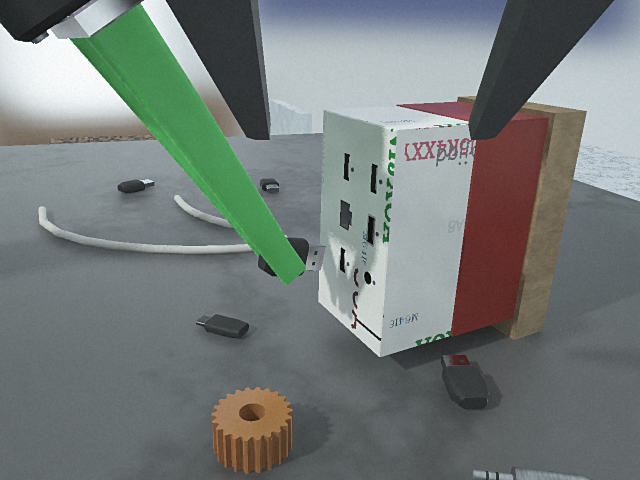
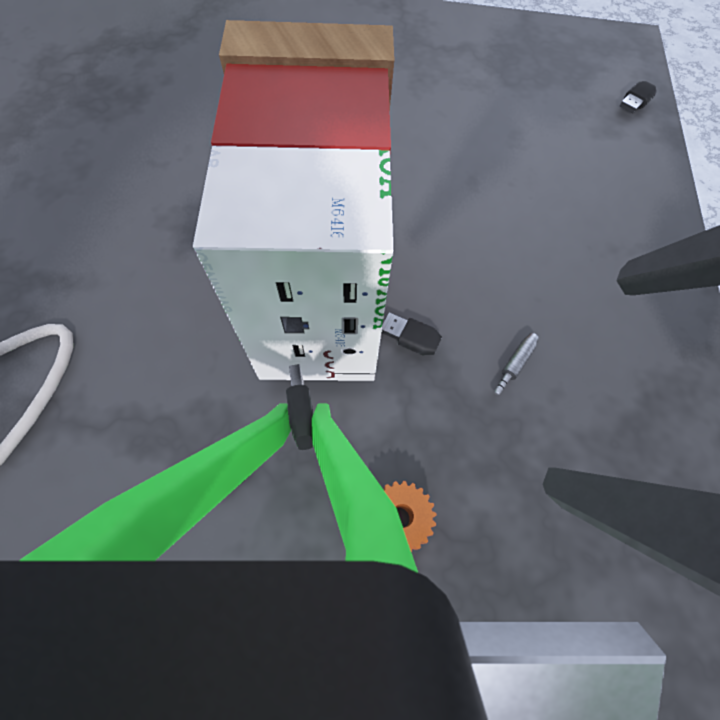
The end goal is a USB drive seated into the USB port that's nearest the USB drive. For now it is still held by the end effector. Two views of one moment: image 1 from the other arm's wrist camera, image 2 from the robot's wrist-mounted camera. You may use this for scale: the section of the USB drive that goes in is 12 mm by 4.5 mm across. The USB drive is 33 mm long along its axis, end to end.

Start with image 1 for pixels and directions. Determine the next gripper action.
Swing the USB drive's rear end 8 degrees toward the bottom of the picture and 16 degrees away from the viewer, pivoting on its tip. Shift the USB drive 3.5 mm toward the bottom of the picture and 1.8 mm away from the viewer. Then push it straight in.
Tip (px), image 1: (320, 256)
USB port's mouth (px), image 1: (342, 260)
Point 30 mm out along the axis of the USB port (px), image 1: (286, 271)
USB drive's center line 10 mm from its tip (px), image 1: (304, 256)
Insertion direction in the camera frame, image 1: [0.88, -0.15, 0.45]
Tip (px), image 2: (296, 373)
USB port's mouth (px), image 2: (298, 350)
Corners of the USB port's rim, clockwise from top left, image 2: (291, 344), (302, 344), (305, 356), (295, 356)
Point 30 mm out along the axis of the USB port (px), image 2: (294, 416)
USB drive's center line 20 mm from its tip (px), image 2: (301, 412)
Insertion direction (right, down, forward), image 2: [0.00, -0.92, 0.40]
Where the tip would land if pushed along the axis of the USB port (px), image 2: (298, 346)
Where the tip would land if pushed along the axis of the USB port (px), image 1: (343, 252)
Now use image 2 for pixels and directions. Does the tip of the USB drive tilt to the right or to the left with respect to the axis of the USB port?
Left
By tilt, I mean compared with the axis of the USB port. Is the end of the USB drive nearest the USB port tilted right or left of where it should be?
left
